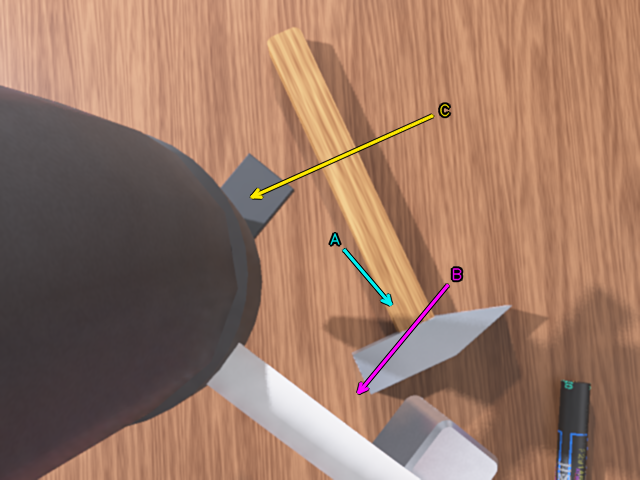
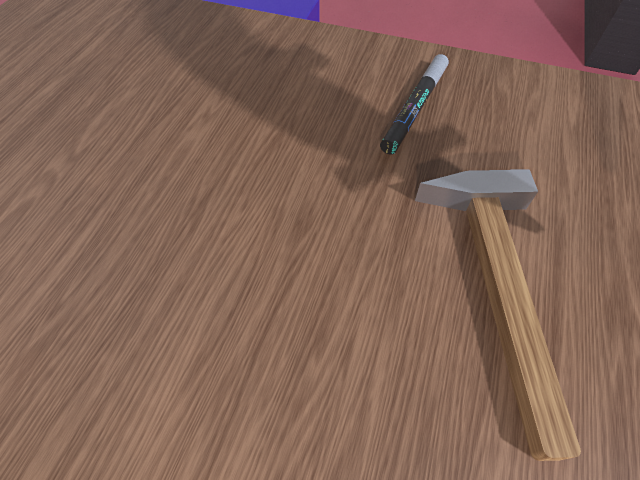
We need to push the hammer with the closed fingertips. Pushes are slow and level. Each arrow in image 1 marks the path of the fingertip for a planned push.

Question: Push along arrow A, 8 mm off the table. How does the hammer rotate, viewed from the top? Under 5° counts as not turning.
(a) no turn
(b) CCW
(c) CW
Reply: c
